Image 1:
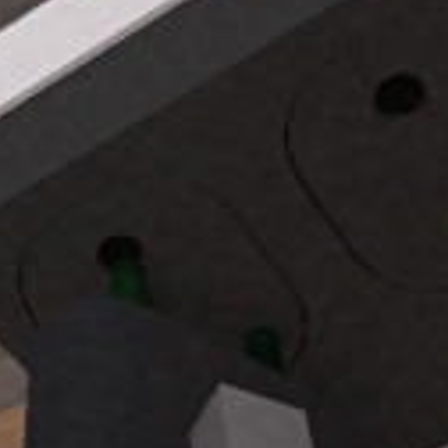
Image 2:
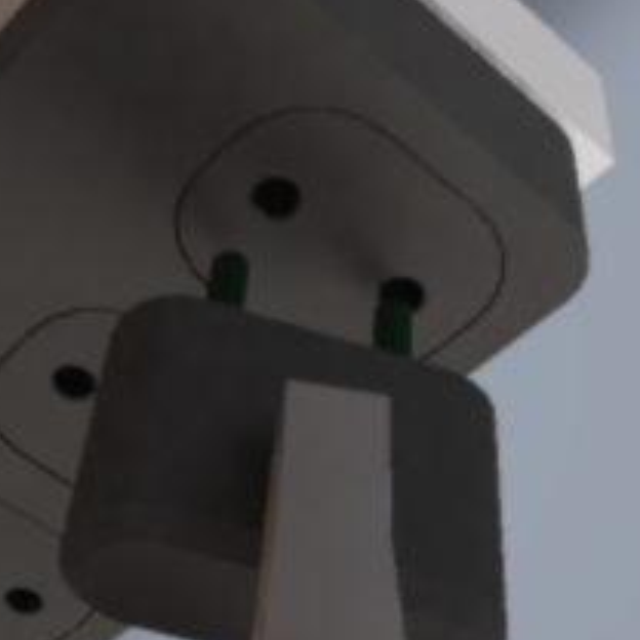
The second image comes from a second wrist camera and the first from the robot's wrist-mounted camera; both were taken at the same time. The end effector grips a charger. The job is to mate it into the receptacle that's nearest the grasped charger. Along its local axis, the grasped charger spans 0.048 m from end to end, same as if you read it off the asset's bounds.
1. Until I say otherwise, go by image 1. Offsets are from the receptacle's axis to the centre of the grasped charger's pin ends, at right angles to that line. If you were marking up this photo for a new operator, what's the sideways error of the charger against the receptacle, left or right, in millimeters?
Right, 3.7 mm
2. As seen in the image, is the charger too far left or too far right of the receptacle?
Too far right
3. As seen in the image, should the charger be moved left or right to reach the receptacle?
Left
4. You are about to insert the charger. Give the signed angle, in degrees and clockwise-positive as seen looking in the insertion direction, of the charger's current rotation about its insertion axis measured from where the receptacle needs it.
-24°
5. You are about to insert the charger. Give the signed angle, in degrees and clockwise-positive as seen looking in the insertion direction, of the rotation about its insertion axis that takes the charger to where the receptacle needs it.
+24°
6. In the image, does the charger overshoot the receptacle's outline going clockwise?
No.
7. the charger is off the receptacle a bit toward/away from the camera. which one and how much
toward, 2.4 mm
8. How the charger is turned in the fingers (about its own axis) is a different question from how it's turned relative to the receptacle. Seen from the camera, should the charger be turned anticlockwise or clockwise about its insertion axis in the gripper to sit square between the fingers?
Anticlockwise
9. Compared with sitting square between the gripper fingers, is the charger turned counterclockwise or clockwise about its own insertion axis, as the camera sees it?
Clockwise
